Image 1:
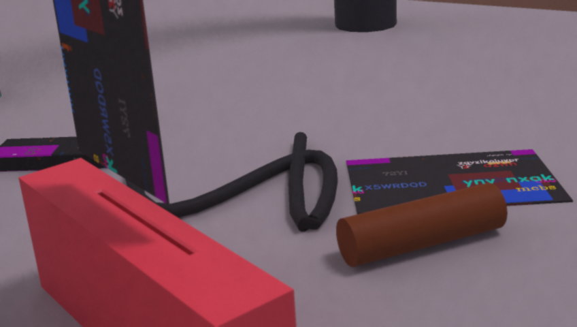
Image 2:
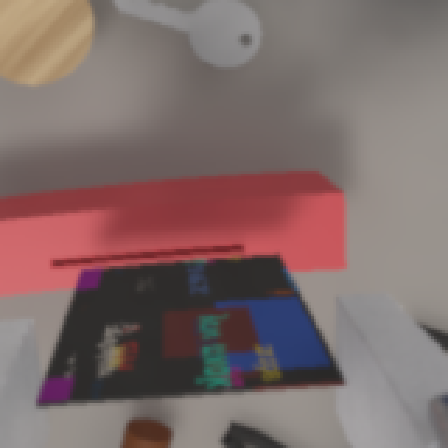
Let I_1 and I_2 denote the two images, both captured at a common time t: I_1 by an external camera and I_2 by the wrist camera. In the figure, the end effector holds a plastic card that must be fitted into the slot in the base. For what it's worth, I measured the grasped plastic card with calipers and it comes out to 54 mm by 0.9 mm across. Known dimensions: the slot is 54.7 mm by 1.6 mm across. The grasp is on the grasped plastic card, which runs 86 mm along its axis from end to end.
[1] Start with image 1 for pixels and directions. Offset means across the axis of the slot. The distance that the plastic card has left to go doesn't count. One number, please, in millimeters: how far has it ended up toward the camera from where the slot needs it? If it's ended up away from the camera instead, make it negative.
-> -8.3 mm
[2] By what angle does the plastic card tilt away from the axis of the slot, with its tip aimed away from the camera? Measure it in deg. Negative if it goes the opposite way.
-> 0
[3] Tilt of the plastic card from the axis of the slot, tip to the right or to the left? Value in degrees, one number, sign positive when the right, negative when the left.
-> 0
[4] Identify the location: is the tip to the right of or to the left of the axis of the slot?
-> left
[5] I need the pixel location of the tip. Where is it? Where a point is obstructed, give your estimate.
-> [120, 175]
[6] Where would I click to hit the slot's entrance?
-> [141, 218]
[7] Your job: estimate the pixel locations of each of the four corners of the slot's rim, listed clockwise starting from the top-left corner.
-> [97, 192], [102, 190], [193, 250], [188, 252]
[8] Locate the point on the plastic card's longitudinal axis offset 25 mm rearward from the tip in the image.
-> [107, 93]
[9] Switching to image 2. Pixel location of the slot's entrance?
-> [147, 255]
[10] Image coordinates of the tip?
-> [180, 262]
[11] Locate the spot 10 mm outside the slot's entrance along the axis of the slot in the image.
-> [146, 264]
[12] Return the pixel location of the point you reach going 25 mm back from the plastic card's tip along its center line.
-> [182, 289]
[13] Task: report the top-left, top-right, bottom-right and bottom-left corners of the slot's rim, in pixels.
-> [54, 261], [240, 245], [240, 251], [55, 266]
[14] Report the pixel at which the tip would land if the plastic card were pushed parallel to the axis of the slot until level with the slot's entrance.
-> [179, 251]
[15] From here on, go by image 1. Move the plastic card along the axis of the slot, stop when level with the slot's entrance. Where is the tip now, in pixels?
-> [125, 209]
